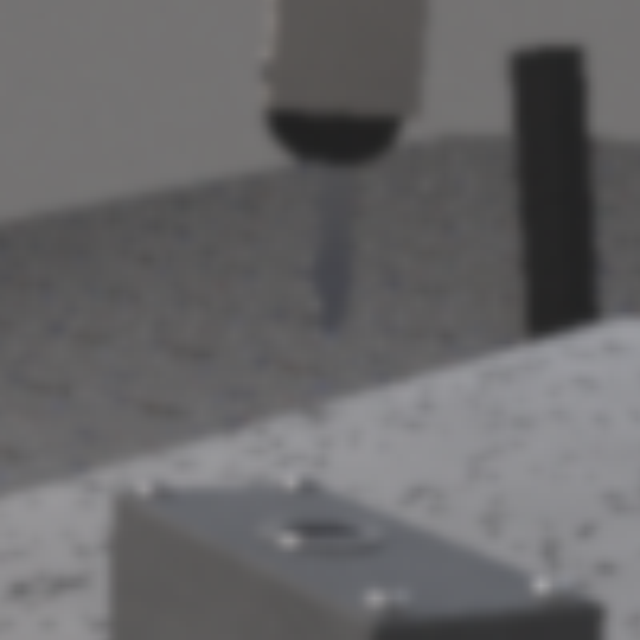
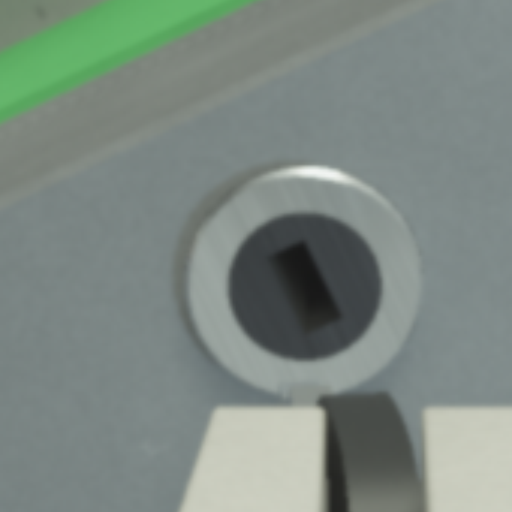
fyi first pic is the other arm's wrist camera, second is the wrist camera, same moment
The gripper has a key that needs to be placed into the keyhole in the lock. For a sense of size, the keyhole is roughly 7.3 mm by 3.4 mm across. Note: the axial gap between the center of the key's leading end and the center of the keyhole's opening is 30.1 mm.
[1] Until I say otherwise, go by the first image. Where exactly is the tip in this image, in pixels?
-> [326, 333]
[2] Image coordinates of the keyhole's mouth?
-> [322, 530]
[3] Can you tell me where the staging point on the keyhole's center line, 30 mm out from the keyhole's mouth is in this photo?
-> [333, 334]
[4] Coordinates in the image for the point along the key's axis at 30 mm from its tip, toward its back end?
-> [333, 128]
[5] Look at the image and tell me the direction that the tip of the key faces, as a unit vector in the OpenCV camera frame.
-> [-0.05, 0.99, 0.13]
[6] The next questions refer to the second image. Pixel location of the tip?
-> [298, 395]
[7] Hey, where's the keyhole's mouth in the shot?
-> [304, 287]
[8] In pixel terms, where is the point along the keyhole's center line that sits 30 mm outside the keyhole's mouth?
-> [305, 409]
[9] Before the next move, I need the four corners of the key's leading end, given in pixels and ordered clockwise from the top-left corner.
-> [278, 382], [317, 381], [318, 408], [278, 410]
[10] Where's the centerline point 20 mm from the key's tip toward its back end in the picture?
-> [333, 498]
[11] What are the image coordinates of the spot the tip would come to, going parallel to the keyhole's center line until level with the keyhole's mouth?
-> [299, 275]
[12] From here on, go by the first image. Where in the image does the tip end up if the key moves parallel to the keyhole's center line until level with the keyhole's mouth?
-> [316, 530]
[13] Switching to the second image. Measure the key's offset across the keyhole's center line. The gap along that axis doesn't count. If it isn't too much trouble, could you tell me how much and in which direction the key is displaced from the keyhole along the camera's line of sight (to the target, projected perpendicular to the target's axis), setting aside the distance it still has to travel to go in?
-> 1.0 mm toward the camera
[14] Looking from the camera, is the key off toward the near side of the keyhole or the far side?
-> Near side
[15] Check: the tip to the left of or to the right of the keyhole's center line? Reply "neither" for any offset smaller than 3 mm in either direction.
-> neither
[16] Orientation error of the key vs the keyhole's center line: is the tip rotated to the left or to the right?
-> Left
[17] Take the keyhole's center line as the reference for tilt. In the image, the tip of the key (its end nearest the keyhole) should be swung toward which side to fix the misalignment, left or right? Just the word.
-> right
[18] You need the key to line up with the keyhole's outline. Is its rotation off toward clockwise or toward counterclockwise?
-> It's off toward clockwise.
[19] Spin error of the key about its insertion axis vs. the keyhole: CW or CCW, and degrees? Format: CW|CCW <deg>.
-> CW 25
